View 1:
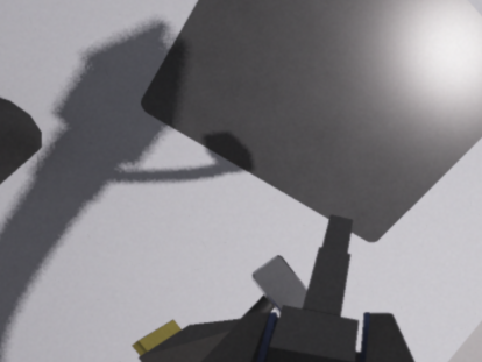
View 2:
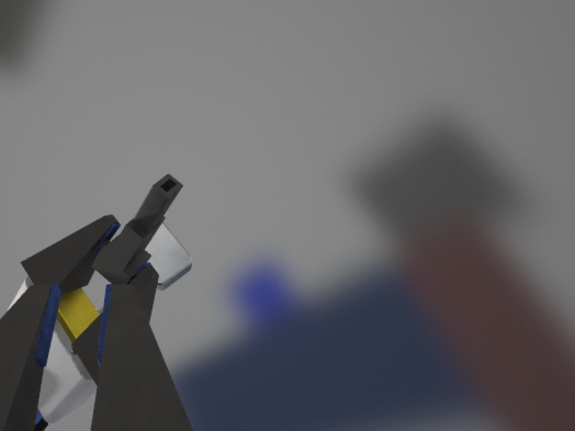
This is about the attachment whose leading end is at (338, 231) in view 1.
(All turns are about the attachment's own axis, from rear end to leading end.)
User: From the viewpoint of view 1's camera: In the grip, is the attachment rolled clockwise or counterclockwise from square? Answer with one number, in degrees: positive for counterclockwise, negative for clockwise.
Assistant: -16
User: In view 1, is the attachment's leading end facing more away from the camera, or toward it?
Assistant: Away
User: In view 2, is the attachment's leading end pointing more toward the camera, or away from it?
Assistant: Toward
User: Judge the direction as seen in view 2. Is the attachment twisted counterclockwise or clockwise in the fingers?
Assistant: Counterclockwise
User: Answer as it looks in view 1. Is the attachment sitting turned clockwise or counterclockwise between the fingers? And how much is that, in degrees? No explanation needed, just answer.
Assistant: Clockwise, 16 deg
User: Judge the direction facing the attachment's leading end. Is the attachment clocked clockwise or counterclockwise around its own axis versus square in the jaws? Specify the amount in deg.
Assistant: Counterclockwise, 16 deg
